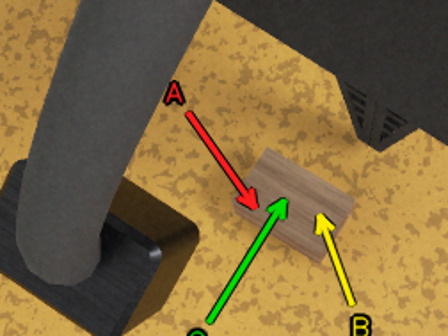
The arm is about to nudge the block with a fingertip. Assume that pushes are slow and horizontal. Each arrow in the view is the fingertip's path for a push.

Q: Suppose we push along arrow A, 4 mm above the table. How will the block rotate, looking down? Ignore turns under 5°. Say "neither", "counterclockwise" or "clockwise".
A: counterclockwise
